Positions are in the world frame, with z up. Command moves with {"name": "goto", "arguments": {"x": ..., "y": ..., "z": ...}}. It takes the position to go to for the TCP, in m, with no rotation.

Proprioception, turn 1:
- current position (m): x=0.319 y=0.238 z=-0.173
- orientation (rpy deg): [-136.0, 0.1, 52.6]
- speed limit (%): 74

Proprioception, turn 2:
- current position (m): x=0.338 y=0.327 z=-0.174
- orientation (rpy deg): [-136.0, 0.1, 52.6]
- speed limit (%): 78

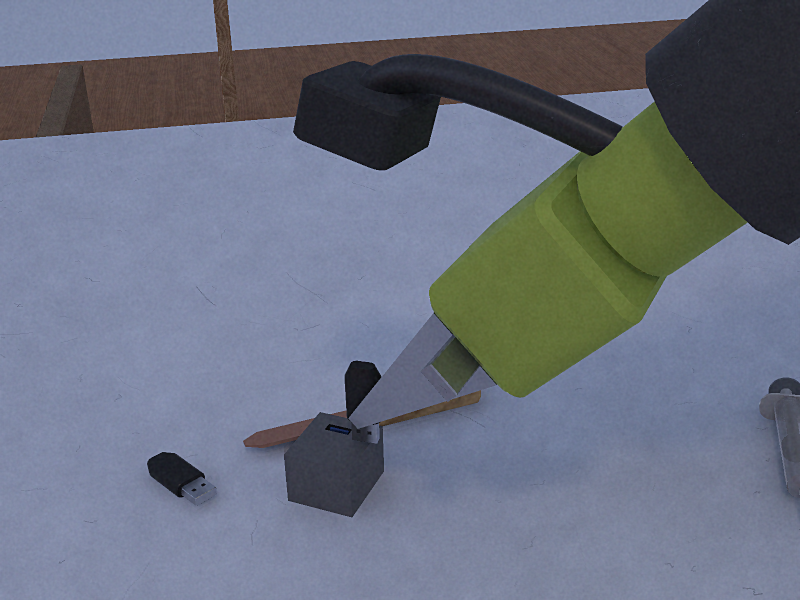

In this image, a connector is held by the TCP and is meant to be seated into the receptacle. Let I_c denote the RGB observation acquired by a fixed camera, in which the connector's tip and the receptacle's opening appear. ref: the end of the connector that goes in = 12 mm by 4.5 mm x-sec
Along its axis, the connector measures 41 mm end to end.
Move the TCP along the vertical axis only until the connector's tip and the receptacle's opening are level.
{"name": "goto", "arguments": {"x": 0.338, "y": 0.327, "z": -0.177}}
